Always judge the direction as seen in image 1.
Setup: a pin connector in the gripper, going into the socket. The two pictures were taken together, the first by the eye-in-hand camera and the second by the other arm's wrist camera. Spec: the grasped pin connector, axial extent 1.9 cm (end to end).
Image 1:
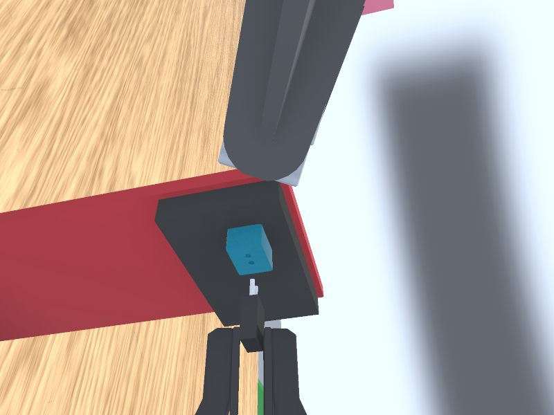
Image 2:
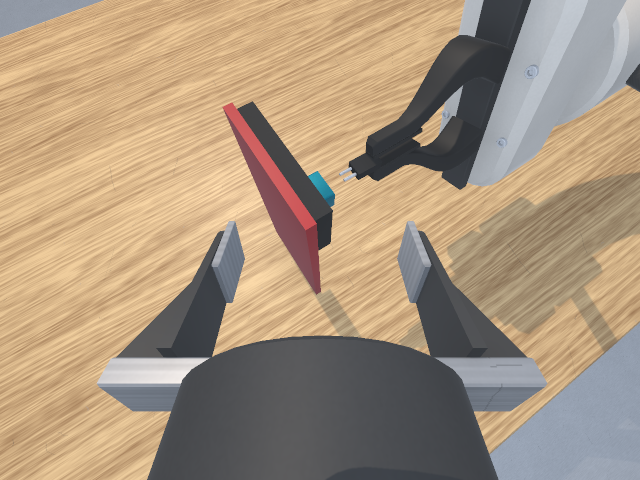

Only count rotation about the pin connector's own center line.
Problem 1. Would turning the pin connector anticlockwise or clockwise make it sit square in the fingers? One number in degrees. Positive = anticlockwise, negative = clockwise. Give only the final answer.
-15

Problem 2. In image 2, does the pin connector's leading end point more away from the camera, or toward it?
toward

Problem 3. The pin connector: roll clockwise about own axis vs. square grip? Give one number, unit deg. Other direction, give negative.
-15
